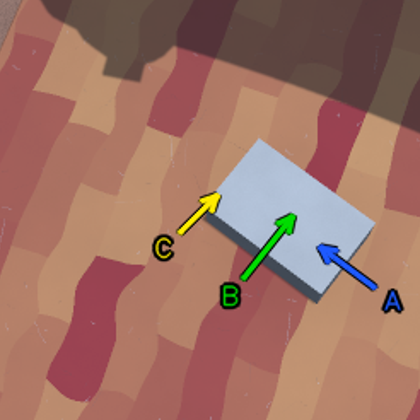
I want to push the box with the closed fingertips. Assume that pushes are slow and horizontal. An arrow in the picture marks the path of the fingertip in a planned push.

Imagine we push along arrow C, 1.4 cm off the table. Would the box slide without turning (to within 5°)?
No
